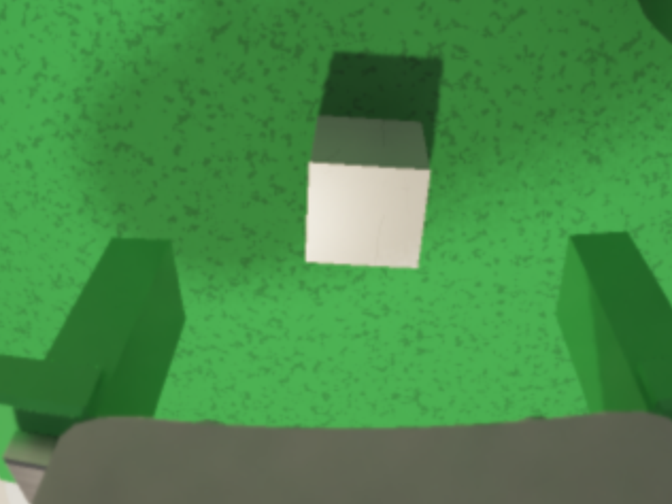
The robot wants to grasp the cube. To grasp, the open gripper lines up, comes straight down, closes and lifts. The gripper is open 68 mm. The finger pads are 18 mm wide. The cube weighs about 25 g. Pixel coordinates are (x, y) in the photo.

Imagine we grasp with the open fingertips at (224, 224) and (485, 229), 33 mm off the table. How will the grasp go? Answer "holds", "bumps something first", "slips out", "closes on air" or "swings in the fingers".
closes on air
